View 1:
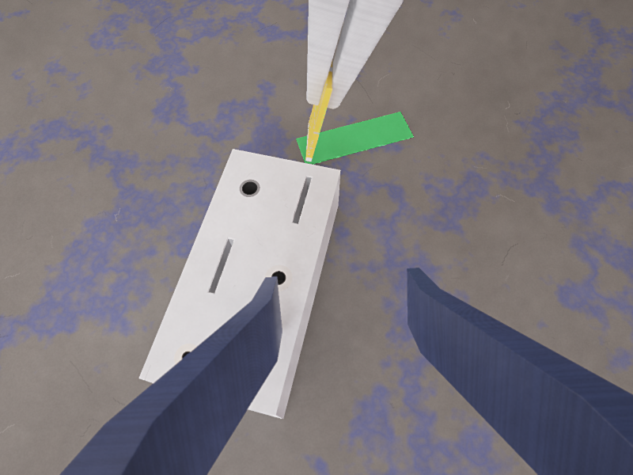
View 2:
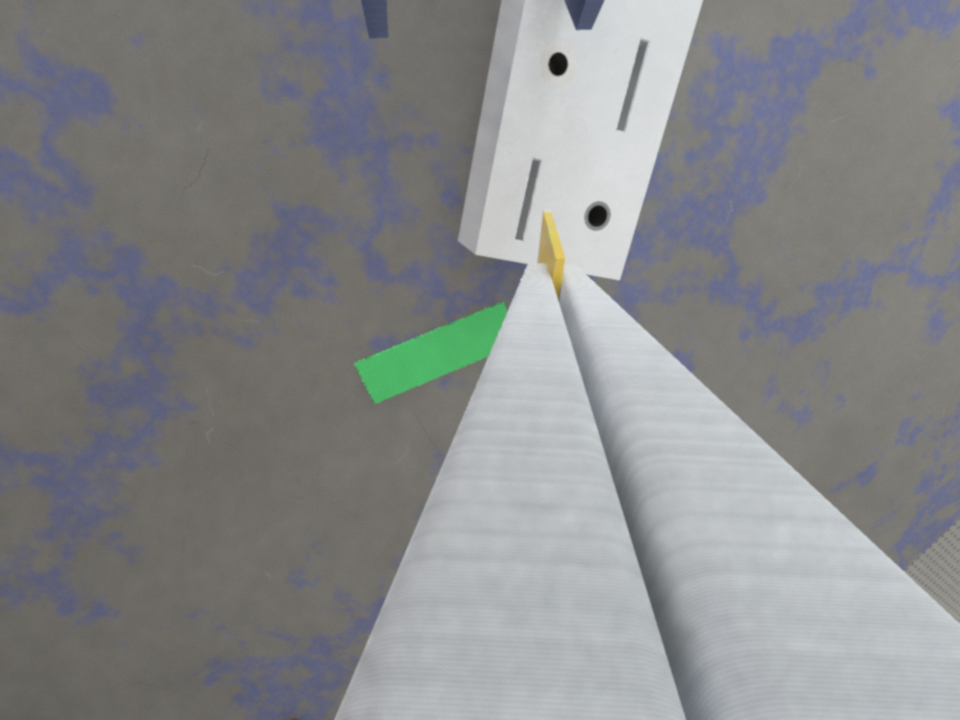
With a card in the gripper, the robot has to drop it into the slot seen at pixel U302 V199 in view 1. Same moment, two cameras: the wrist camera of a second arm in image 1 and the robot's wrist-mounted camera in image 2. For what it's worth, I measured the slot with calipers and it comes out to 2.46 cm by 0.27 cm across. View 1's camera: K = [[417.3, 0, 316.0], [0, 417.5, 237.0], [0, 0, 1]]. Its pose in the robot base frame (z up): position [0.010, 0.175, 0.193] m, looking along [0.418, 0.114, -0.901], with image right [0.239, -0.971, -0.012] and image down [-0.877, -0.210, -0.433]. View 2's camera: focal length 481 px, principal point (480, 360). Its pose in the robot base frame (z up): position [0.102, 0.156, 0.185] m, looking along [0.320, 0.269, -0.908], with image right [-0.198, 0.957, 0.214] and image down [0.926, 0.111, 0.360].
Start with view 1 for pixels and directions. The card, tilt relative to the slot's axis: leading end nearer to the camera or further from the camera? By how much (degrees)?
nearer, 12 deg
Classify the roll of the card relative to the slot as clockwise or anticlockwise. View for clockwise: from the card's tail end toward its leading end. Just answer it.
anticlockwise
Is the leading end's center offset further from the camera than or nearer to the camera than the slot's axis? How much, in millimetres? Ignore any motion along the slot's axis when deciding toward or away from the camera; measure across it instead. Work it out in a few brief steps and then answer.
View 1: leading end at (309, 141), slot at (302, 199)
View 2: leading end at (541, 252), slot at (527, 201)
Let g be the gap along the axis, d the offset away from view 1's camera, and s the offset to the right in view 1
s ≈ 4.5 mm
In view 1 it looks 22.7 mm out along the axis: 0.51 g + 0.86 d - 0.02 s = 22.7
In view 2 it looks 12.5 mm across the axis (down is positive): 0.96 d + 0.28 s = 12.5
Solving: g = 24.9 mm, d = 11.7 mm
Answer: further, 11.7 mm
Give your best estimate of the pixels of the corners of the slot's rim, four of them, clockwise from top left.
(306, 176), (311, 177), (298, 223), (292, 222)
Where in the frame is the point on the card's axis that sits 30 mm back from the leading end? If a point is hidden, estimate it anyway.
(328, 74)
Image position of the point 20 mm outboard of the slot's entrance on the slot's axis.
(300, 173)
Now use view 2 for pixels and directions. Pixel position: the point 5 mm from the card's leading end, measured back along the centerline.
(543, 260)
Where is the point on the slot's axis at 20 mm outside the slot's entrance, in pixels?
(549, 205)
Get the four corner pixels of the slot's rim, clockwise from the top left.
(532, 158), (541, 160), (522, 241), (515, 239)
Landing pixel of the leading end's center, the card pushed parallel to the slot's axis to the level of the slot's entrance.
(516, 240)
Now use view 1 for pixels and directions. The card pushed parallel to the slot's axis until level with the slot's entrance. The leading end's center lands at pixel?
(311, 176)
